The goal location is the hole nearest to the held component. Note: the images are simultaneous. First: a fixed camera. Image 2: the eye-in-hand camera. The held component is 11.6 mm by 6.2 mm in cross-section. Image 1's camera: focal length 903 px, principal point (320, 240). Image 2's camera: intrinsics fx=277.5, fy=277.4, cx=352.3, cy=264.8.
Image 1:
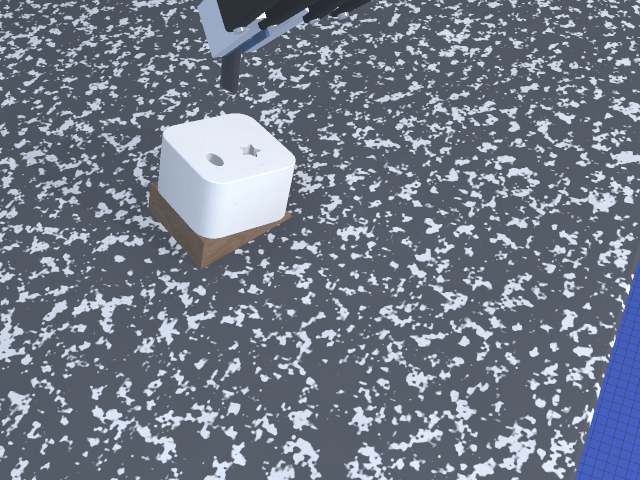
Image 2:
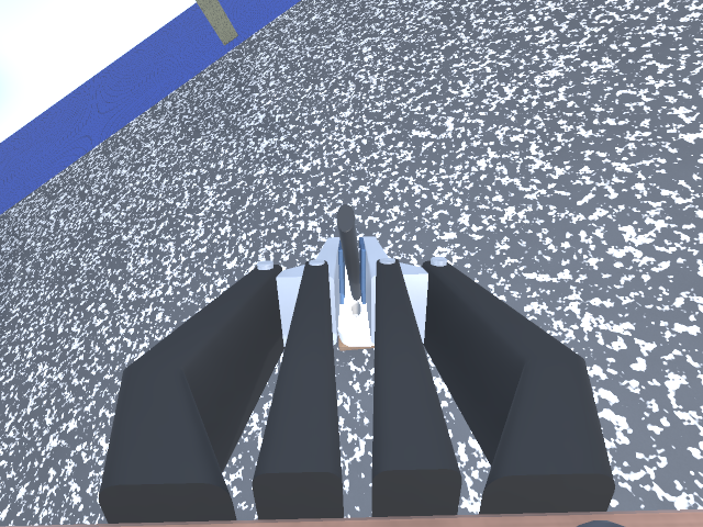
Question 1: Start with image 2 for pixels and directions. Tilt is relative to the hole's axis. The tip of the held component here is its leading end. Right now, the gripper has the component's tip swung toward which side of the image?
Right

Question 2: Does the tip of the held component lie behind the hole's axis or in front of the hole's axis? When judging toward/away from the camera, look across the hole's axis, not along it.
in front

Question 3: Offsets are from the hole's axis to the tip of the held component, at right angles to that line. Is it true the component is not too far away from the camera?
Yes
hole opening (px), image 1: (214, 159)
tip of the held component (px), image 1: (228, 86)
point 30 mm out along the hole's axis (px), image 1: (222, 105)
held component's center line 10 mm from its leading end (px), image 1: (230, 67)
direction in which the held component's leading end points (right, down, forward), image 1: [-0.13, 0.76, 0.63]
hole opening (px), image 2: (356, 308)
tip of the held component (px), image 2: (356, 290)
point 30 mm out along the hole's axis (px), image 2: (356, 292)
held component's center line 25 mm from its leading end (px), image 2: (353, 271)
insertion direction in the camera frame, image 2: [0.01, 0.45, 0.89]
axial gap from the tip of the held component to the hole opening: 41.5 mm
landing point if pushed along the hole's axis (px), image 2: (356, 313)
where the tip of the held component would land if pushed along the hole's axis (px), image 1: (218, 162)

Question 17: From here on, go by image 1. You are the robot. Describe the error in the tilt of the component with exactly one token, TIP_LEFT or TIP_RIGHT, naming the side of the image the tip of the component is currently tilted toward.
TIP_RIGHT

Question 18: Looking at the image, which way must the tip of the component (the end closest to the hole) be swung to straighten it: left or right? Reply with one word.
left

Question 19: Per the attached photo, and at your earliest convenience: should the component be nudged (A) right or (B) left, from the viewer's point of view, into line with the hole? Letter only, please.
B

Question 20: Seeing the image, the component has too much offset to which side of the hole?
The right
